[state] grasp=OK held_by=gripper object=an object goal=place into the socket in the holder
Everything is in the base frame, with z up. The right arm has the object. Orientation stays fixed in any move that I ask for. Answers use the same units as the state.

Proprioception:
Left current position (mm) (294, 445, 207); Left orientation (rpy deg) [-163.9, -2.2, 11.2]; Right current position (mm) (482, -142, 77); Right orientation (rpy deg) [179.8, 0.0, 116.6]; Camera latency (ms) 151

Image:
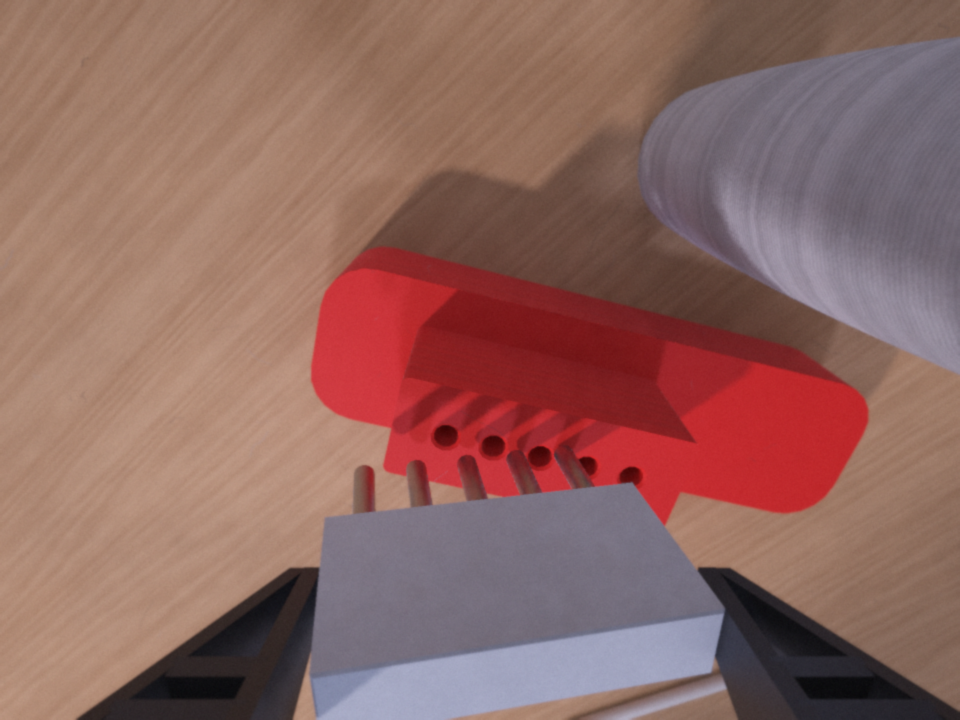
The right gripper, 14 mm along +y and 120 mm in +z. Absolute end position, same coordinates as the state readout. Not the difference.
(482, -128, 197)
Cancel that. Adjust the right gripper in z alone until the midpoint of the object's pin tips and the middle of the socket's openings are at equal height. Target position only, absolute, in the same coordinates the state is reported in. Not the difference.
(482, -142, 74)
